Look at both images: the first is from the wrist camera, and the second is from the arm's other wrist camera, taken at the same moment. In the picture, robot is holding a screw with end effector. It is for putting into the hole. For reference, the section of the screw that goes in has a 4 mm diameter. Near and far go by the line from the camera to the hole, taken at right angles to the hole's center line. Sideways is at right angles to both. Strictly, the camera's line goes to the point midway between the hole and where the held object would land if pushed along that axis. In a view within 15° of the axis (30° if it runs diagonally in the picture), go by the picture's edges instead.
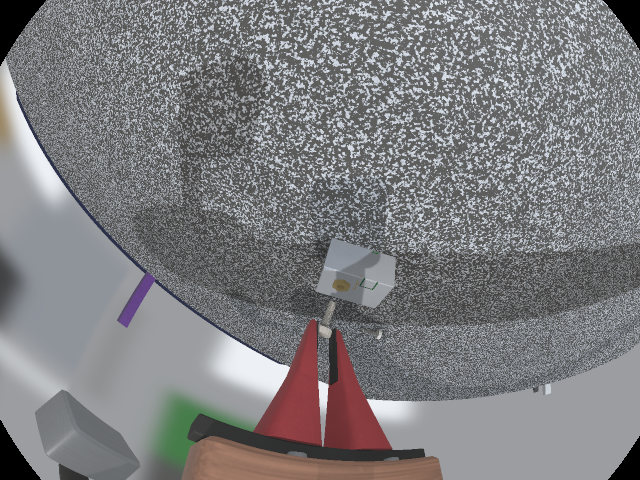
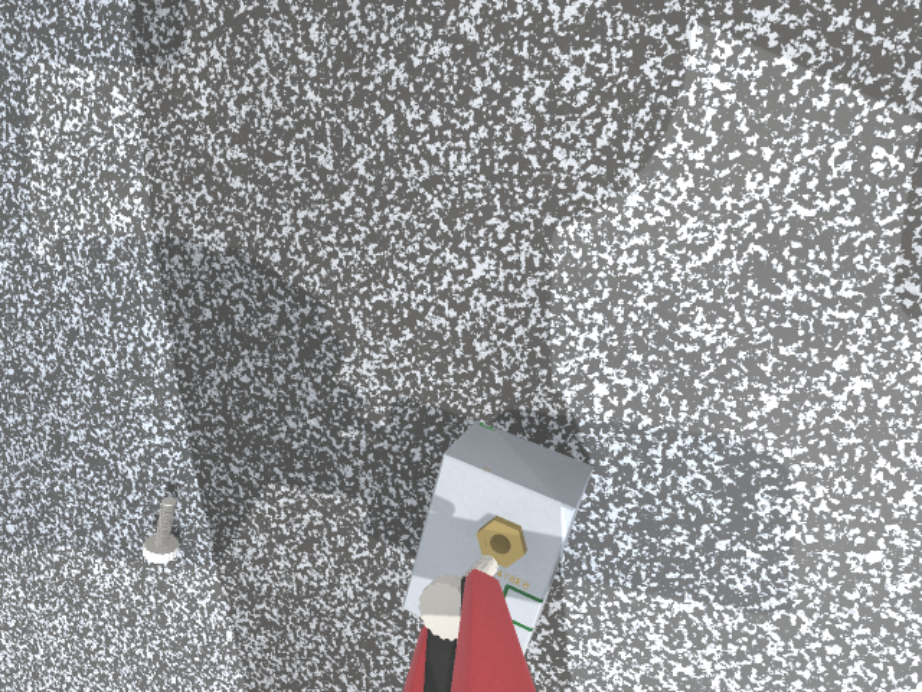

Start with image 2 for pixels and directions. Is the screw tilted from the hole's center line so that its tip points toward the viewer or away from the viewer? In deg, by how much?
4 degrees away

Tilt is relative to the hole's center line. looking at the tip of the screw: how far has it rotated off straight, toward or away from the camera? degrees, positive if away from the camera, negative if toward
+4°

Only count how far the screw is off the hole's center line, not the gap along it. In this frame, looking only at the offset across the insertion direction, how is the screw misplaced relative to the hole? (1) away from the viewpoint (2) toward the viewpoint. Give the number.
2

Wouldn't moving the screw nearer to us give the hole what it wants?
No
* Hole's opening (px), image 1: [340, 287]
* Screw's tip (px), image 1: [332, 302]
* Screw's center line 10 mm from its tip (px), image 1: [326, 319]
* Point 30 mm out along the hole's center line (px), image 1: [329, 336]
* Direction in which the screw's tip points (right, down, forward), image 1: [0.33, -0.75, 0.58]
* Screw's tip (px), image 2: [488, 564]
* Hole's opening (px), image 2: [500, 544]
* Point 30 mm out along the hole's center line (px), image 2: [445, 637]
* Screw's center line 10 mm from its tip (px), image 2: [466, 588]
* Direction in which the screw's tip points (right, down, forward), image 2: [0.41, -0.11, 0.91]
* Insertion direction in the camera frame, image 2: [0.35, -0.23, 0.91]
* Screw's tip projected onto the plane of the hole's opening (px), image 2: [505, 535]
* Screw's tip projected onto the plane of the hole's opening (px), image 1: [336, 285]

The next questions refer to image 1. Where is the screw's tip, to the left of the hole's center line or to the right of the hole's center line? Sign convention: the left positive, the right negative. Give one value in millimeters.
2.4

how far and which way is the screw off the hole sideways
2.4 mm left
